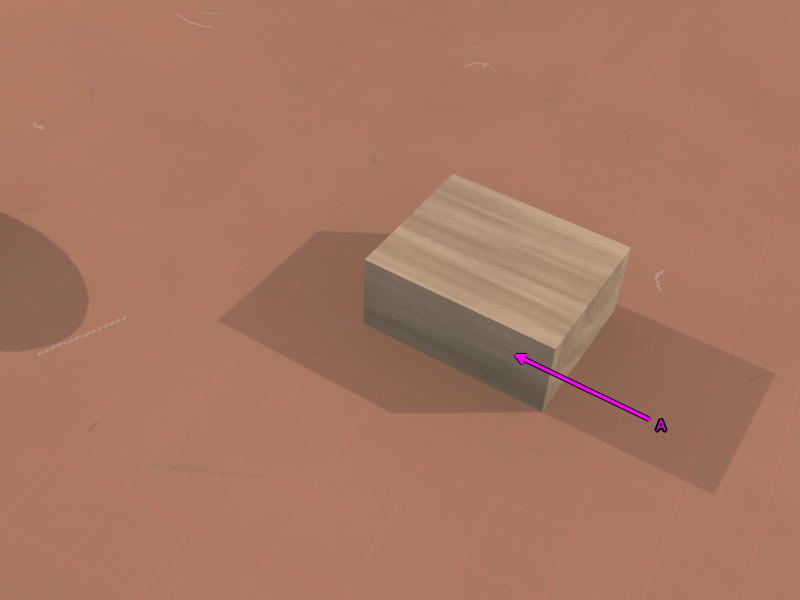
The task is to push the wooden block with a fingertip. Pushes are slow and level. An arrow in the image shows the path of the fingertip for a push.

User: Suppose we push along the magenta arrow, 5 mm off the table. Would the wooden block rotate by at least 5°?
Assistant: Yes.
